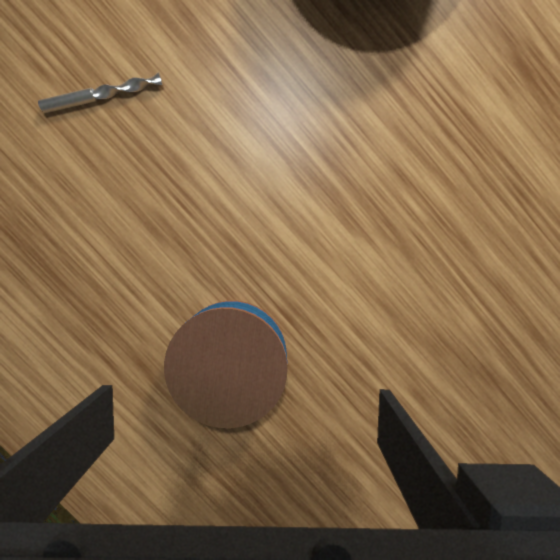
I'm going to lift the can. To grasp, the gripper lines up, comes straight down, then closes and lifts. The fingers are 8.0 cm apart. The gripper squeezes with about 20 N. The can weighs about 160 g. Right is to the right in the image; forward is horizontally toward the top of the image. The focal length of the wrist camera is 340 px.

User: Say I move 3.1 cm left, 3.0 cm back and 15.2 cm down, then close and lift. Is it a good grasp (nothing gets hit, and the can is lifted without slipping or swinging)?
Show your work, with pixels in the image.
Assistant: Open fingertips: (173, 352) and (279, 354)
Their height above the table: 1.1 cm
Way in: a finger hits the can at (283, 377).
Answer: No.

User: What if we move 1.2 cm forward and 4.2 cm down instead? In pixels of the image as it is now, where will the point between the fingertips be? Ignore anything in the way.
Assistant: (255, 338)

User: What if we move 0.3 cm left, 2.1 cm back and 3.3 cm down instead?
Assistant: (247, 424)

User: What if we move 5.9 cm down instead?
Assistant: (258, 353)

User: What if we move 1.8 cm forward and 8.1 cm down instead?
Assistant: (261, 306)

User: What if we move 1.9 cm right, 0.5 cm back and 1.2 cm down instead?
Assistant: (305, 410)

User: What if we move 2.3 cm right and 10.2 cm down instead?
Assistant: (301, 330)

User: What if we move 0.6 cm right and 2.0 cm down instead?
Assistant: (267, 387)

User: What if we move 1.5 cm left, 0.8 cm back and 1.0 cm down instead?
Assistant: (205, 421)
